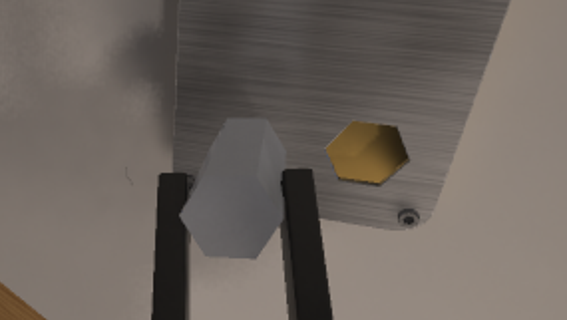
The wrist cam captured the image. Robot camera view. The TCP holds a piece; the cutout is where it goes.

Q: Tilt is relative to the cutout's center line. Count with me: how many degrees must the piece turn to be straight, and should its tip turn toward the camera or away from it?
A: 14.1 degrees, toward the camera.

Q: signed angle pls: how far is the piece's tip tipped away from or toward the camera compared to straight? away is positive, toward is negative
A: +14.1°

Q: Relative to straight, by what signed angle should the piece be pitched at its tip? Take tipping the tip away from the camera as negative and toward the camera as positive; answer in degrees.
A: +14.1°

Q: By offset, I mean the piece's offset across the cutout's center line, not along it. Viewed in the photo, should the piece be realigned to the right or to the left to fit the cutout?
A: Right

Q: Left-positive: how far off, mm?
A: 27 mm

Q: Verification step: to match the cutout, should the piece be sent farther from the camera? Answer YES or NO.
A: YES

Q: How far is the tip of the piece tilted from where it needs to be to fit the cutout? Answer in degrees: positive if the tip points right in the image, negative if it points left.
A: -2.8°

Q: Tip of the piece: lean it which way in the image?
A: Right

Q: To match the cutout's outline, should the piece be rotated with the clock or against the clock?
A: with

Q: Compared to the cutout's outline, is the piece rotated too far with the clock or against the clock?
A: against
